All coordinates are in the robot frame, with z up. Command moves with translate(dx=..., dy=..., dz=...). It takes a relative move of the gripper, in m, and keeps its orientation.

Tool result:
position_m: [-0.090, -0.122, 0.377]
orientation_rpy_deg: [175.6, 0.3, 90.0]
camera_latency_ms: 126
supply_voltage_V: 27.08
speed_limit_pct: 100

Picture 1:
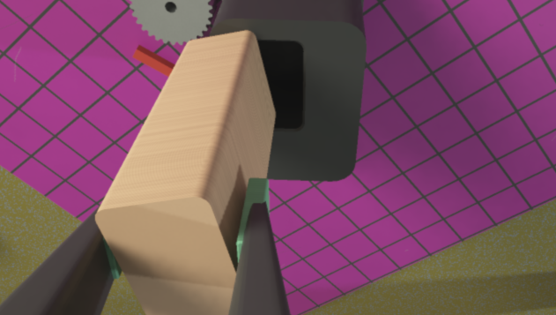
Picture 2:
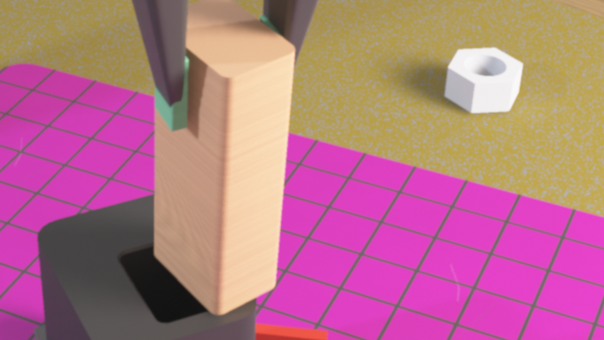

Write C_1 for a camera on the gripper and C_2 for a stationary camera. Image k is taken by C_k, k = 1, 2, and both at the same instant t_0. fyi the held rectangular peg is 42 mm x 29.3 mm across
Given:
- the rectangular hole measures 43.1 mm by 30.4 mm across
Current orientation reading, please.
[175.6, 0.3, 90.0]
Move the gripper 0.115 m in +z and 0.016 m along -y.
translate(dx=0.000, dy=-0.016, dz=0.115)
